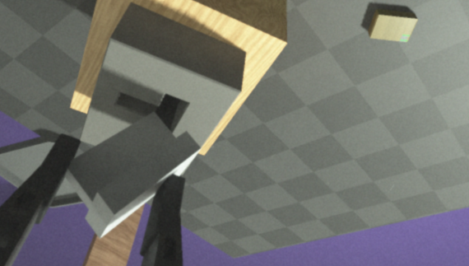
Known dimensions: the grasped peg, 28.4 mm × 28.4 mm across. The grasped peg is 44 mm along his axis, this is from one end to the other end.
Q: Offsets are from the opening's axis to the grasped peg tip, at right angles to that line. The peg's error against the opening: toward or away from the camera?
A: Away
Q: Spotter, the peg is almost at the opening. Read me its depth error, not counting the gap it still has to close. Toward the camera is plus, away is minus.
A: -5 mm
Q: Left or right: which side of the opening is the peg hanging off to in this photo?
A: right
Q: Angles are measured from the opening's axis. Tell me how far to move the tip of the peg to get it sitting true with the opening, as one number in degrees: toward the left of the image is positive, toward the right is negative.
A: 35°
